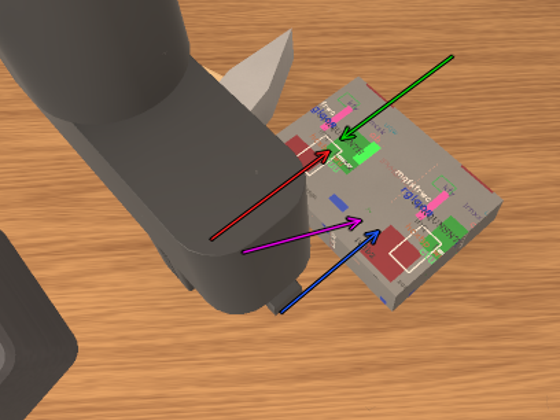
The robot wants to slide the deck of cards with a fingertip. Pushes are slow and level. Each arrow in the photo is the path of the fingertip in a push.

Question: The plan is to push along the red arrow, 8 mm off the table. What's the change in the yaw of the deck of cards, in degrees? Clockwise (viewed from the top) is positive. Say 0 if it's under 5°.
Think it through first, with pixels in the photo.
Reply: The push goes from (211, 239) to (328, 151).
In the photo, it goes mostly right.
The center of mass is at (374, 185).
The push's line passes above the center of mass.
Pushing right, above the center of mass, turns it clockwise.
Answer: 32
